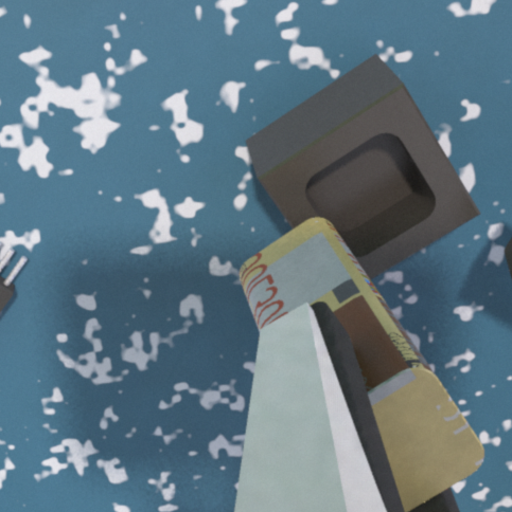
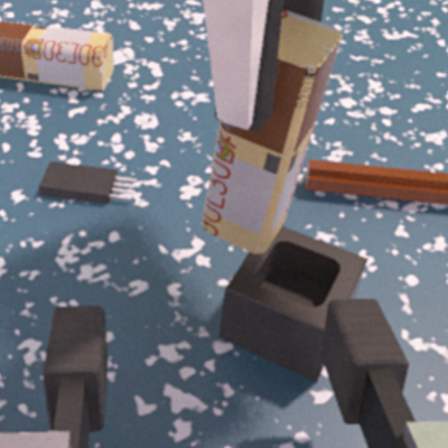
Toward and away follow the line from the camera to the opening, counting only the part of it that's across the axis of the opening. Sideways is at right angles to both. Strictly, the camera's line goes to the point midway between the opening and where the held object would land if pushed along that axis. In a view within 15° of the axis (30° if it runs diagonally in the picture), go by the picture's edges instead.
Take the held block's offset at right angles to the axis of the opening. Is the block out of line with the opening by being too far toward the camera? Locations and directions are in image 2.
No
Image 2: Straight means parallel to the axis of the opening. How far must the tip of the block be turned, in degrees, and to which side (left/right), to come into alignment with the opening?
4 degrees, right
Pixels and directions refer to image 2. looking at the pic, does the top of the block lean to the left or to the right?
right
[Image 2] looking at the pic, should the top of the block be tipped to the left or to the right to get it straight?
left
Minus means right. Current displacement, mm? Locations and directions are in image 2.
13.6 mm
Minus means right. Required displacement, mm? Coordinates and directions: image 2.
-13.6 mm
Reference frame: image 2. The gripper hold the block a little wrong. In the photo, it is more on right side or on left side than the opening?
Left side
